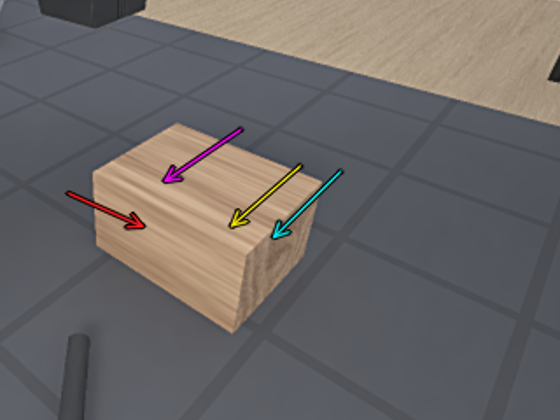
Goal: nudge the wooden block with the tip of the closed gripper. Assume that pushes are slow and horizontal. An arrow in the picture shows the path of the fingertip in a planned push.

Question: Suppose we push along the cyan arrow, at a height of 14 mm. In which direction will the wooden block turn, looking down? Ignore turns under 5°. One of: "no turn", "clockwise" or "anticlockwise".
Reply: clockwise
